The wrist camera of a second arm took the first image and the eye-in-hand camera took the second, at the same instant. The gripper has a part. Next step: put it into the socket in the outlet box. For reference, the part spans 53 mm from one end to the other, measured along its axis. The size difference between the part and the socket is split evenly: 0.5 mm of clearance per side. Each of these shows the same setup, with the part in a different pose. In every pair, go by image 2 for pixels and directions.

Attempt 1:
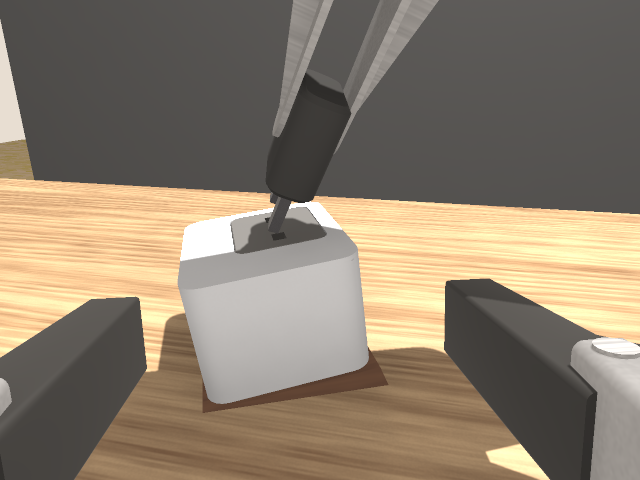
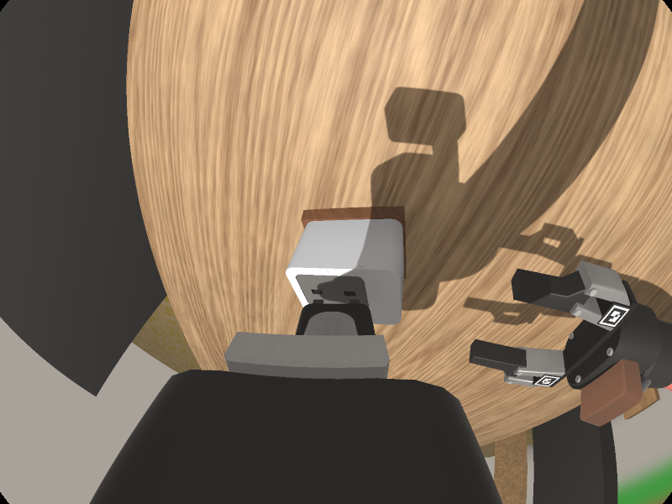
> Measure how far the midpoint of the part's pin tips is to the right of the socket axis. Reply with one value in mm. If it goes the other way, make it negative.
+3.5
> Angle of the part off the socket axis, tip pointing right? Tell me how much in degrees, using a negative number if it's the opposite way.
-6
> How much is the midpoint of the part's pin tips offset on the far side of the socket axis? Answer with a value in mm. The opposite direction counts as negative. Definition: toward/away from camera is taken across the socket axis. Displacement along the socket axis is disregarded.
-1.4
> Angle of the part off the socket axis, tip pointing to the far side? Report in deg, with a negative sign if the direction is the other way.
+30
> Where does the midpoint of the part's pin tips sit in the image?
[336, 302]
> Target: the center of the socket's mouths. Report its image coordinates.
[333, 292]
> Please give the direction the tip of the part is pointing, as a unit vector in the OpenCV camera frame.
[0.01, -0.29, 0.96]

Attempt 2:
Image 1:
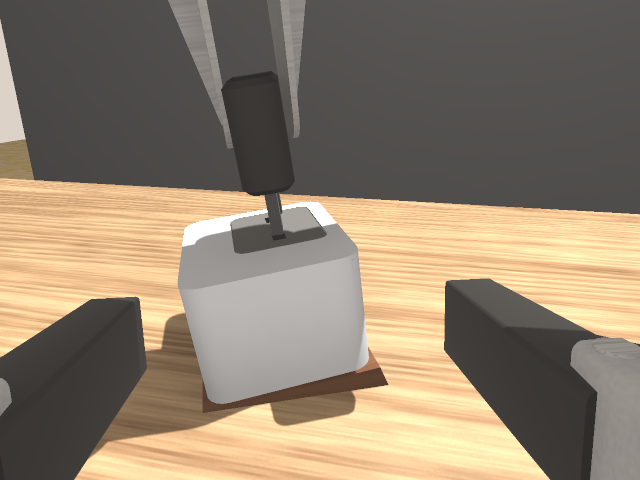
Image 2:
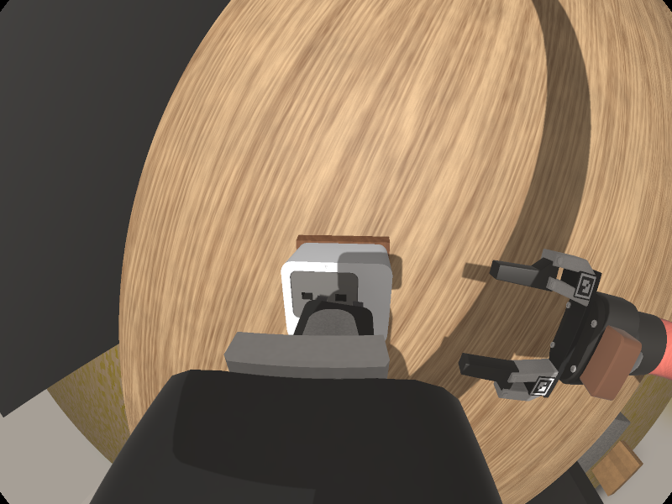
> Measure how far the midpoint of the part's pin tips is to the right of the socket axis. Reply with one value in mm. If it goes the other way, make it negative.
+10.6
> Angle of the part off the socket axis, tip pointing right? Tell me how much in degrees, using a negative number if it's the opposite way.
-2
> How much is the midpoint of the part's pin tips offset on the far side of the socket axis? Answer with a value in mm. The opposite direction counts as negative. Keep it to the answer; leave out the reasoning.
-3.3
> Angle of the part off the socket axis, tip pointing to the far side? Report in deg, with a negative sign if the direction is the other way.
-1
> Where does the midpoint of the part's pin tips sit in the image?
[340, 301]
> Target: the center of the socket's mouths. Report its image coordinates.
[323, 297]
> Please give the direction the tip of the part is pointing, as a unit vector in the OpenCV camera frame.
[0.09, -0.31, 0.95]
